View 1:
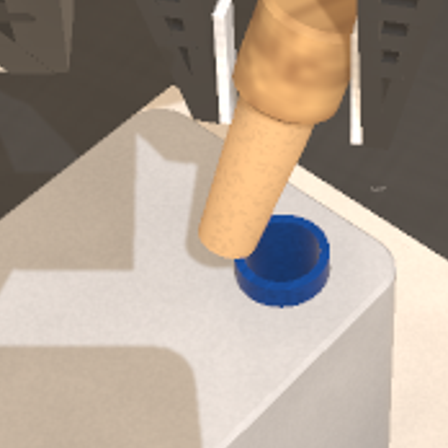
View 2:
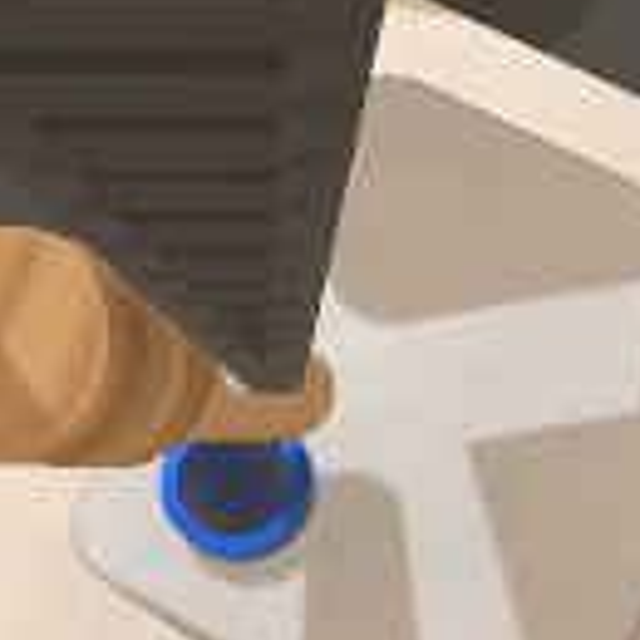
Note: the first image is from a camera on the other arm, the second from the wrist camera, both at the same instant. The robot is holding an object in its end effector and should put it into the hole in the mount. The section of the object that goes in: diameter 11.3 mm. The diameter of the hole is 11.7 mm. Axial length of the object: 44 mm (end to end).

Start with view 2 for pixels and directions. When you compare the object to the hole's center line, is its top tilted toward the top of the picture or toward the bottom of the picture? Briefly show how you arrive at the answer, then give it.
Bottom at x=291, y=391
30 mm back along its center line: x=111, y=361
If it were straight, that would be at x=225, y=264
The difference has a component of 87.9 px toward the bottom of the picture
At about 12.6 px/mm, that's 87.9 / 12.6 = 7.0 mm
Its top leans asin(7.0 / 30) = 13° that way, so its bottom points toward the top of the picture
Answer: down

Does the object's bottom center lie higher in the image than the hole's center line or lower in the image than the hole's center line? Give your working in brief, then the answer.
Bottom at x=291, y=391, hole at x=235, y=479
Gap along the axis ≈ 9.1 mm
Pushed straight in, it lands at x=306, y=420
Its miss has a component of 59.3 px toward the top of the picture
Scale that way ≈ 9.72 px/mm
Offset = 59.3 / 9.72 = 6.1 mm
Answer: higher

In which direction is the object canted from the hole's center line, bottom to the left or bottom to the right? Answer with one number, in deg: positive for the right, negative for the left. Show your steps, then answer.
Bottom at x=291, y=391
30 mm back along its center line: x=111, y=361
If it were straight, that would be at x=225, y=264
The difference has a component of 111.4 px to the left
At about 13.48 px/mm, that's 111.4 / 13.48 = 8.3 mm
Its top leans asin(8.3 / 30) = 16° that way, so its bottom points to the right
Answer: +16

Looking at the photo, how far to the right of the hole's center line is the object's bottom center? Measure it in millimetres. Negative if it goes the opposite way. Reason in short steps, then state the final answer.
Bottom at x=291, y=391, hole at x=235, y=479
Gap along the axis ≈ 9.1 mm
Pushed straight in, it lands at x=306, y=420
Its miss has a component of 67.5 px to the right
Scale that way ≈ 10.06 px/mm
Offset = 67.5 / 10.06 = 6.7 mm
Answer: +6.7
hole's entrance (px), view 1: x=282, y=251
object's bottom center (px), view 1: x=227, y=237
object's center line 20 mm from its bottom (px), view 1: x=267, y=134
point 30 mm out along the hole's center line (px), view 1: x=277, y=117
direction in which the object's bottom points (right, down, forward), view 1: [-0.35, 0.79, 0.50]
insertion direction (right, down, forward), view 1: [-0.05, 0.73, 0.69]
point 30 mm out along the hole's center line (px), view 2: x=158, y=381
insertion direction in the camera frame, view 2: [0.00, 0.35, 0.94]
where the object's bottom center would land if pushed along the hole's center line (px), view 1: x=229, y=275
